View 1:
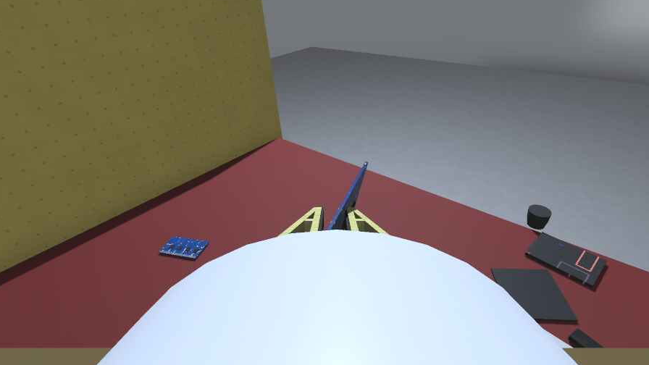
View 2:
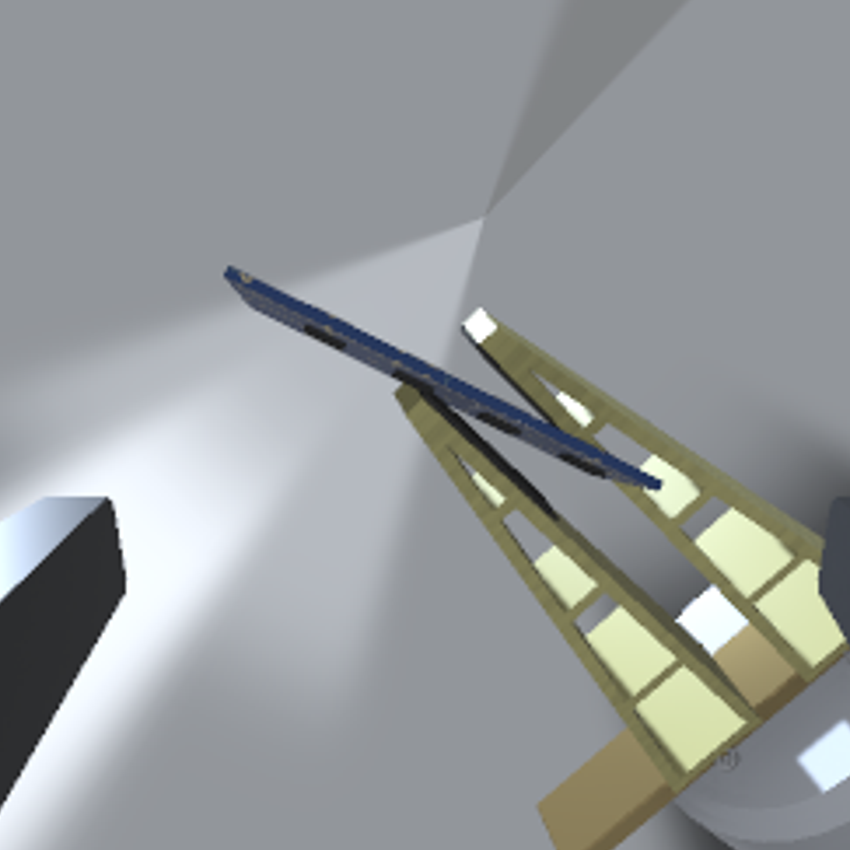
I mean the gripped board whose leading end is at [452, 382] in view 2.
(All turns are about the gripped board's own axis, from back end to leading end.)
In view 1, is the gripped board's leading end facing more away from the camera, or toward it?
away
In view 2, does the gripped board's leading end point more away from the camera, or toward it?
toward
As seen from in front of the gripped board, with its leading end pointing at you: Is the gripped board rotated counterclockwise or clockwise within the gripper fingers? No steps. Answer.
counterclockwise
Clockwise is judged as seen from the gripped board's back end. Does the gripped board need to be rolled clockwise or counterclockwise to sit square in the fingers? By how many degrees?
20° counterclockwise
